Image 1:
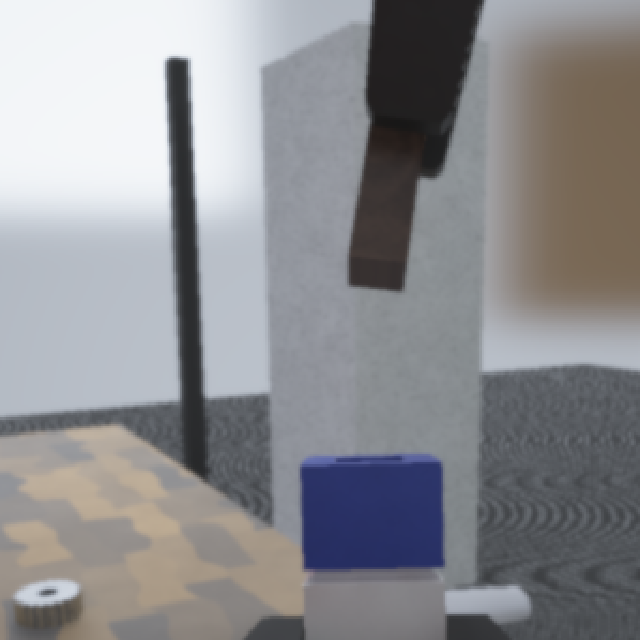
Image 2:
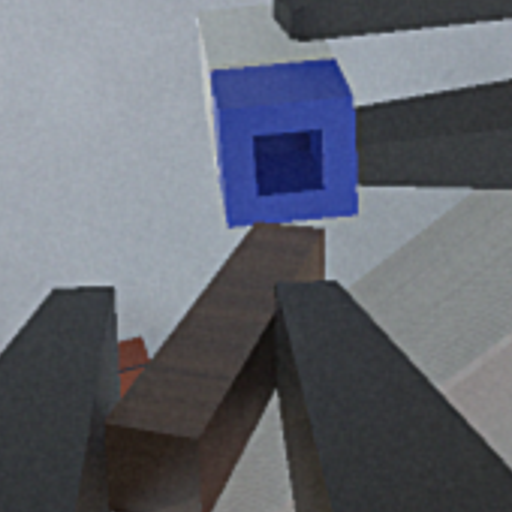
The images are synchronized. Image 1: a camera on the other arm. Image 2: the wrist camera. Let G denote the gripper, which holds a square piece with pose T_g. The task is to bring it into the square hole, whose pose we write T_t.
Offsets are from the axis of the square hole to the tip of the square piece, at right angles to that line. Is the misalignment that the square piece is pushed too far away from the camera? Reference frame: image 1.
Yes

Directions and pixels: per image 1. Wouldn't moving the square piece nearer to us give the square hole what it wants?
Yes

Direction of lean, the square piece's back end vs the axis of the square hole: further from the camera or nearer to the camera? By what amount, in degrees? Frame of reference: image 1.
Further, 22°

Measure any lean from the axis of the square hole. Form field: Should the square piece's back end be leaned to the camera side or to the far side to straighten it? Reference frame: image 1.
The back end should be leaned 22° to the camera side.
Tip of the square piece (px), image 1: (376, 274)
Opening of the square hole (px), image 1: (369, 459)
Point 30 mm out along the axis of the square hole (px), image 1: (363, 213)
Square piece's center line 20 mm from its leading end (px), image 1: (396, 145)
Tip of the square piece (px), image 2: (290, 257)
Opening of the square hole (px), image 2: (289, 163)
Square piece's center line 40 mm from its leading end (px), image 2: (153, 473)
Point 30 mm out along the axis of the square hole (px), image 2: (335, 306)
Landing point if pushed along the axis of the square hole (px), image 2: (262, 155)
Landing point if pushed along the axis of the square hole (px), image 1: (381, 457)
